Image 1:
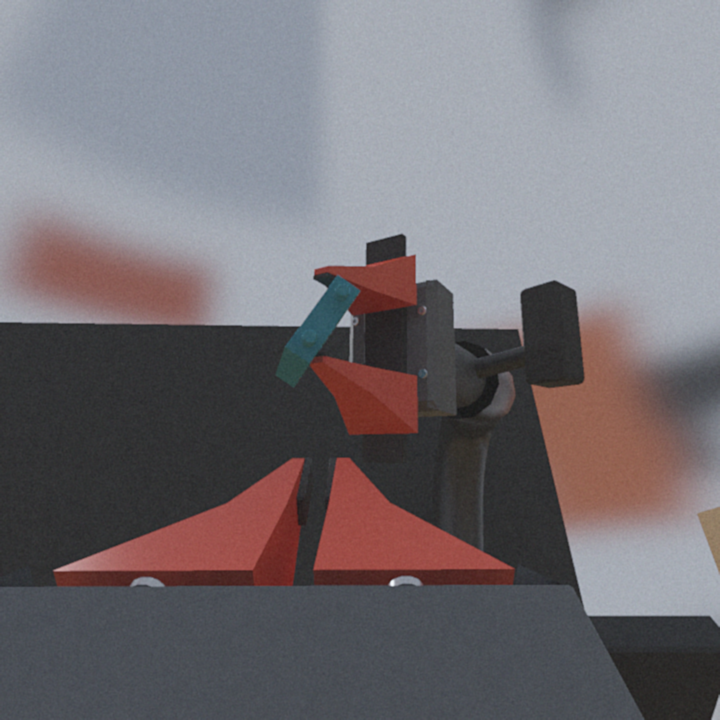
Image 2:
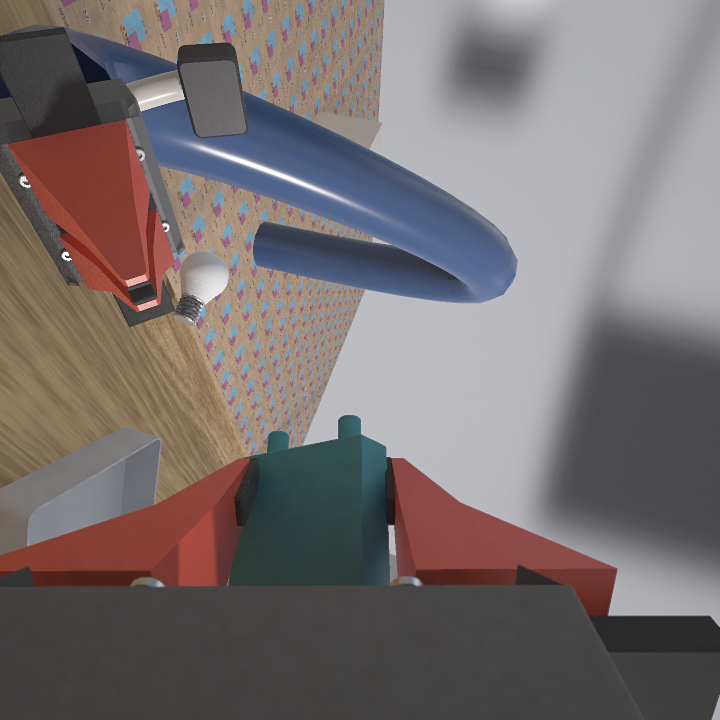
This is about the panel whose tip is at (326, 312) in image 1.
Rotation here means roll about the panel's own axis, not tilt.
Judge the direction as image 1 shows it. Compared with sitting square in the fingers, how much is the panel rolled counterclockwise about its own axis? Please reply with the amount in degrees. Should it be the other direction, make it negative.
-32
